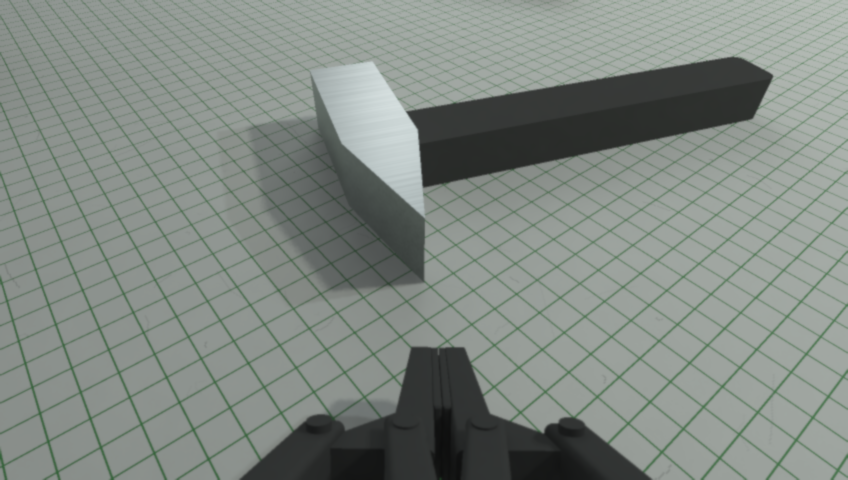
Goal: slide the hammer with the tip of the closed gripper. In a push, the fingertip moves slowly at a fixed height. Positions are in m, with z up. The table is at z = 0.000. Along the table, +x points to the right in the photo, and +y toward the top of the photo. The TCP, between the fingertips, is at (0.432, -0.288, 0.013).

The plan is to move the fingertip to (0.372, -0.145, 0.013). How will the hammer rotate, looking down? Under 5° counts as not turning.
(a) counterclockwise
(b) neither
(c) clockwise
b
